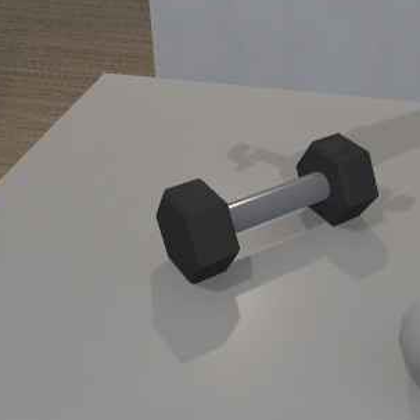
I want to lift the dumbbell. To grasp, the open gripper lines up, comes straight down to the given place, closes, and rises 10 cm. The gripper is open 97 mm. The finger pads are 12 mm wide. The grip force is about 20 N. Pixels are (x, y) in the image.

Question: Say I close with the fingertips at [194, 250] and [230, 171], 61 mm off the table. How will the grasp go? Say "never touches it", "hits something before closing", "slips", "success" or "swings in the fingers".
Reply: slips
